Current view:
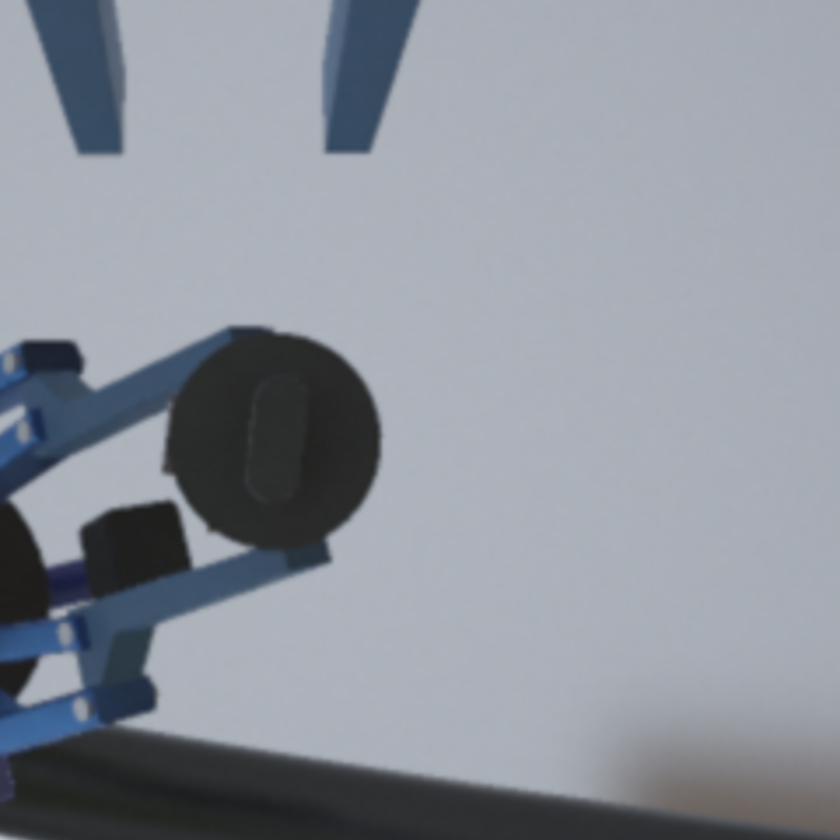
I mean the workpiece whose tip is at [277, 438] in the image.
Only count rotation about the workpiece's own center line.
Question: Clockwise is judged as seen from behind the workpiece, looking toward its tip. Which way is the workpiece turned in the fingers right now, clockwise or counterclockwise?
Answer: Counterclockwise
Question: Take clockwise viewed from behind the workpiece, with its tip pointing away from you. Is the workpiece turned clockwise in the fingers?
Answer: No
